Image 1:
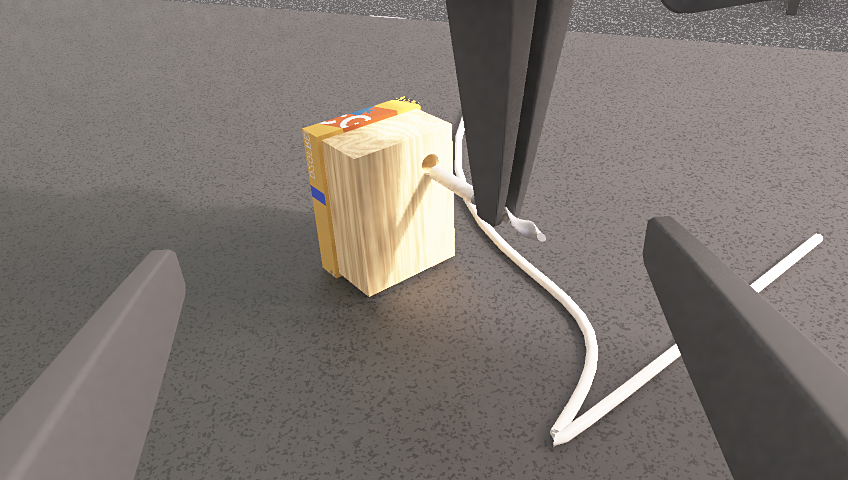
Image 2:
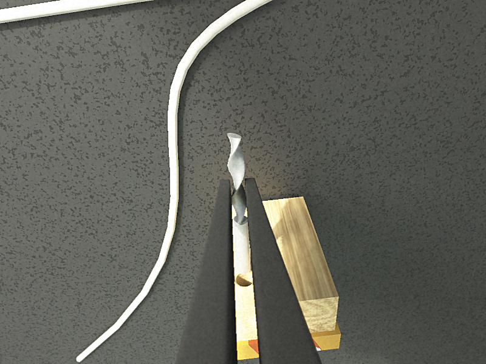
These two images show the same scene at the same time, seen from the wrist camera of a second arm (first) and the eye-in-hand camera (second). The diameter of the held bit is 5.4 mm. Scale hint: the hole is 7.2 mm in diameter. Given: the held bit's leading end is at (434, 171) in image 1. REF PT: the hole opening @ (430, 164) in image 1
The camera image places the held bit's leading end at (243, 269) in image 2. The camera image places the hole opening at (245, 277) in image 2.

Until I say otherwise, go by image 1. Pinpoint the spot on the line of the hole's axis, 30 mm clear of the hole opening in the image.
(484, 192)

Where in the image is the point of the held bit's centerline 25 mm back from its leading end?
(476, 197)

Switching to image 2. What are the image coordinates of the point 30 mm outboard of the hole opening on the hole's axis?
(236, 220)

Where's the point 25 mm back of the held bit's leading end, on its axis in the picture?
(240, 220)

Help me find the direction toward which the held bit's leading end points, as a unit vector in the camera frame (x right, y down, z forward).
[0.05, 0.83, 0.56]

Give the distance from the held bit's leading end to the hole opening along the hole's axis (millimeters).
2.2

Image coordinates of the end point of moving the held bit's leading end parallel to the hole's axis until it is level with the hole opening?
(244, 273)

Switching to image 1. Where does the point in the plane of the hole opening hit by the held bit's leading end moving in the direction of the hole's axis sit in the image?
(430, 169)

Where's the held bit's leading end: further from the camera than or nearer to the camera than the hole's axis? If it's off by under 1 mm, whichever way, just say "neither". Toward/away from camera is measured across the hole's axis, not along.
further

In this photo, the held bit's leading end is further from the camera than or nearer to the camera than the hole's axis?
further

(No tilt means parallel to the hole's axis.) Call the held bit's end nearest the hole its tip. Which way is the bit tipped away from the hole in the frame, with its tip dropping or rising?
rising

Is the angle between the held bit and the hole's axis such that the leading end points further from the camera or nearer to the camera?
further

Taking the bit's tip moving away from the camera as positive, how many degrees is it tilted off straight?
2°
